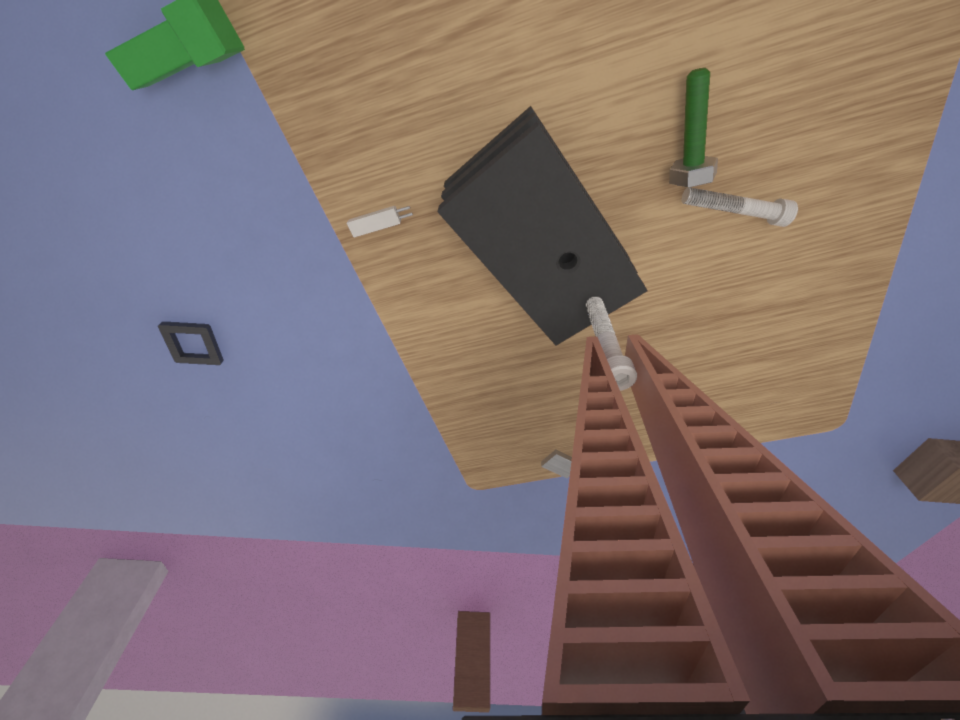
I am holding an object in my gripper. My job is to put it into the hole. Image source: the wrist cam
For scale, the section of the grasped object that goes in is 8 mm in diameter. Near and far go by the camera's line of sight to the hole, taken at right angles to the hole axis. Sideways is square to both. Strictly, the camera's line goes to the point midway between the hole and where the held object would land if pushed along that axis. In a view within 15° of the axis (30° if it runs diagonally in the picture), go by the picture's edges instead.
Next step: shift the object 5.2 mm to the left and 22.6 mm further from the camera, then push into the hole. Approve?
Not yet. That move goes the wrong way. Shift the object 5.2 mm to the left and 22.6 mm nearer to the camera. Then push it straight in.
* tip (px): [594, 303]
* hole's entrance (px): [568, 262]
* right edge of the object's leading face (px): [602, 300]
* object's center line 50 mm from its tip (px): [618, 373]
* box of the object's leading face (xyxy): [586, 296, 602, 310]
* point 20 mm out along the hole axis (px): [575, 284]
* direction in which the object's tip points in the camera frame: [0.01, -0.63, 0.77]
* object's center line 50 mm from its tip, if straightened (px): [618, 373]
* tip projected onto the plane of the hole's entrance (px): [592, 298]
